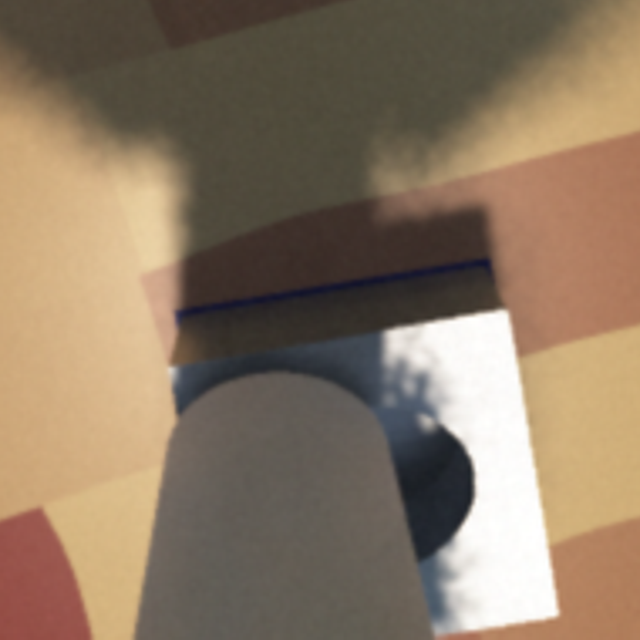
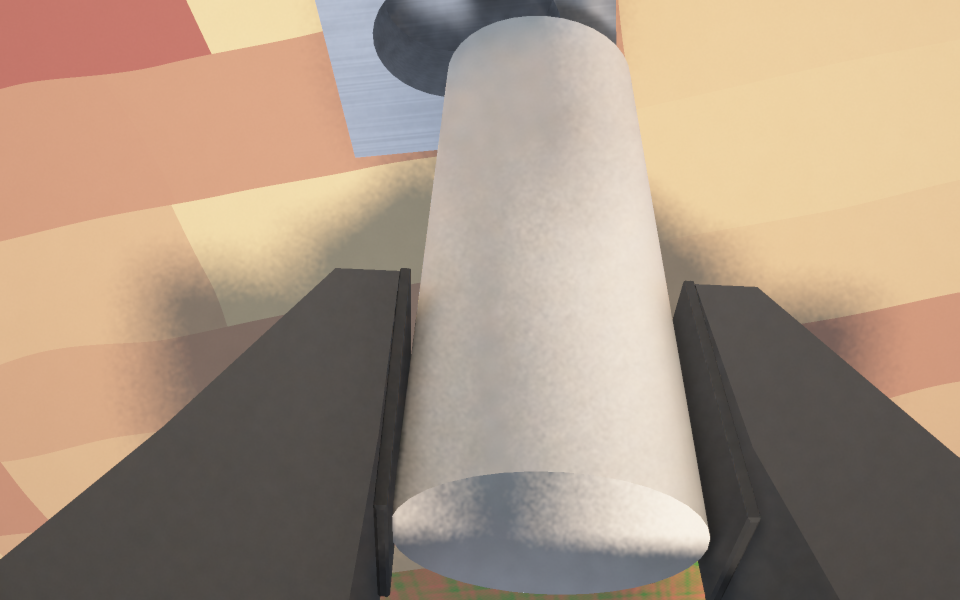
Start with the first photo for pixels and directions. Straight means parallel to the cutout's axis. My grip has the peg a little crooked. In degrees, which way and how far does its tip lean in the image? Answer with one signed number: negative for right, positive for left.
1.6°

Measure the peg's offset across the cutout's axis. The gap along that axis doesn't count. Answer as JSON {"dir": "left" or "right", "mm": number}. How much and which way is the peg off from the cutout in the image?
{"dir": "left", "mm": 11.0}

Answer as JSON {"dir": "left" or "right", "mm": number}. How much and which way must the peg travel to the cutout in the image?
{"dir": "right", "mm": 11.0}

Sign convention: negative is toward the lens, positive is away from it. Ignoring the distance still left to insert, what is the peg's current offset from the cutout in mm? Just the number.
-6.1

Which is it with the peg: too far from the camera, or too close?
Too close to the camera, 6.1 mm.

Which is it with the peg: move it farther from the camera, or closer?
Move it farther from the camera, 6.1 mm.

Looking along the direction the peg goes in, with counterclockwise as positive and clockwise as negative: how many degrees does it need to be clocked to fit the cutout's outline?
9.9°

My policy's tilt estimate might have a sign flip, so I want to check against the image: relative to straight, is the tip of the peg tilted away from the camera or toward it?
The tip is tilted away from the camera.

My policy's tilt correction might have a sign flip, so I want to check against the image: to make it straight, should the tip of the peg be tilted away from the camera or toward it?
The tip should be tilted toward the camera.
